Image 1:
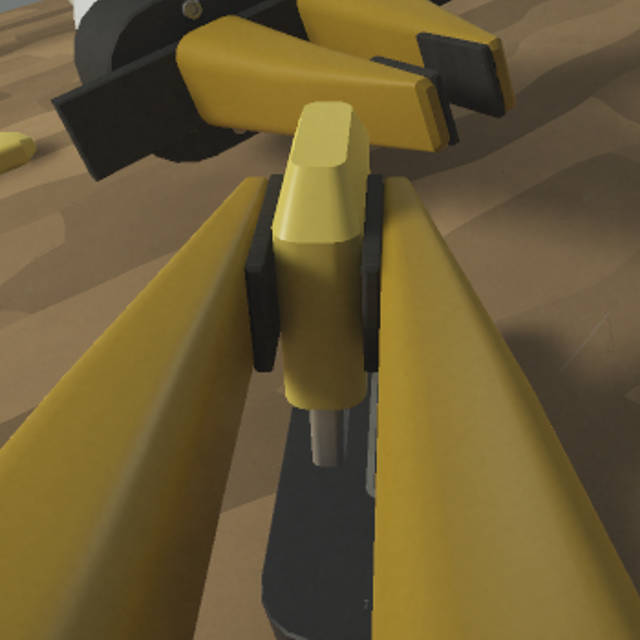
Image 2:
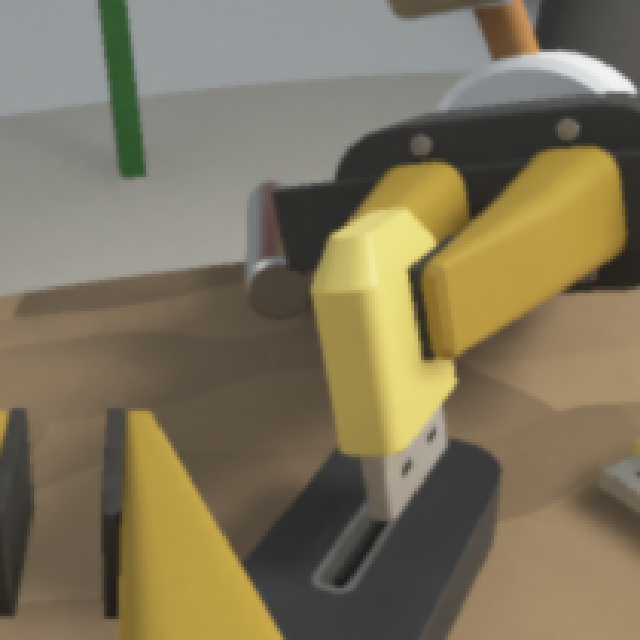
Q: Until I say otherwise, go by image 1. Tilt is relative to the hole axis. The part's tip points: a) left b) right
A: a
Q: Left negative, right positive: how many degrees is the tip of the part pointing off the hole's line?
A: -10°
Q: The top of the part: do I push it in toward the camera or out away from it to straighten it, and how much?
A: Out away from the camera, 6 degrees
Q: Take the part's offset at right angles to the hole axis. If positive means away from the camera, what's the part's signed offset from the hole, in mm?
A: -2.7 mm
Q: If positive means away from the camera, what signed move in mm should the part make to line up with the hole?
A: +2.7 mm
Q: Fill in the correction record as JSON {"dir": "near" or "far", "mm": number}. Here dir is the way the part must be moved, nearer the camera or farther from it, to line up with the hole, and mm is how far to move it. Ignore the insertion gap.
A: {"dir": "far", "mm": 2.7}
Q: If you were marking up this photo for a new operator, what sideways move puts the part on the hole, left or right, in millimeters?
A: Right, 6.8 mm
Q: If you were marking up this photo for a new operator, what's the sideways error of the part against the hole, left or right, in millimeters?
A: Left, 6.8 mm
